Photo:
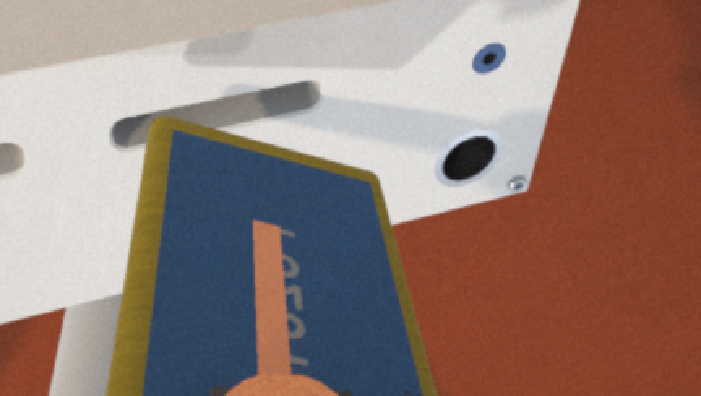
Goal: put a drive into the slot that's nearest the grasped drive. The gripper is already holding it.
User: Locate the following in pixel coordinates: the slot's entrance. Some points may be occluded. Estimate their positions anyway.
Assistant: (220, 115)
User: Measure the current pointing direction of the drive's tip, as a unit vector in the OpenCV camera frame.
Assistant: [-0.03, -0.52, 0.85]
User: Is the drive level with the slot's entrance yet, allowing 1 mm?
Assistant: no
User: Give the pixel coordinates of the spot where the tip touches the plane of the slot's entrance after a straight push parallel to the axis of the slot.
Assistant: (234, 88)
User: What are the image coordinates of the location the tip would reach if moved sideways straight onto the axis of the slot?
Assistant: (250, 186)
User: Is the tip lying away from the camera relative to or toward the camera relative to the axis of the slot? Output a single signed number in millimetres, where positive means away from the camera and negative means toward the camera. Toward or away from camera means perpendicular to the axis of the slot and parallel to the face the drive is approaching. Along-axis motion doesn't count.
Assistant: -6.1
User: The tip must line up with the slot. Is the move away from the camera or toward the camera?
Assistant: away
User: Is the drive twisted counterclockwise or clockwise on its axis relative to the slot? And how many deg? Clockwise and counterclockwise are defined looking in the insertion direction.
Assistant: 22° clockwise
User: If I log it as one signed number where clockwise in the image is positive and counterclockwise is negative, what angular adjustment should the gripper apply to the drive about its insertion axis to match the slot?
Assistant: -22°
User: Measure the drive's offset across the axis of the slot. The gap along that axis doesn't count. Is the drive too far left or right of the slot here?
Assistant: right
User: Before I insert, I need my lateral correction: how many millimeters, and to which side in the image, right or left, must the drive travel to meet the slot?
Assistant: 5.6 mm, left
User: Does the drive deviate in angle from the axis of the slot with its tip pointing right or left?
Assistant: right
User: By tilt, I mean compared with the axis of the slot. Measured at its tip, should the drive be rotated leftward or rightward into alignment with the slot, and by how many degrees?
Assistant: Leftward, 12°
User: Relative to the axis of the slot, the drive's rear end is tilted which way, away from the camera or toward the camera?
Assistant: toward
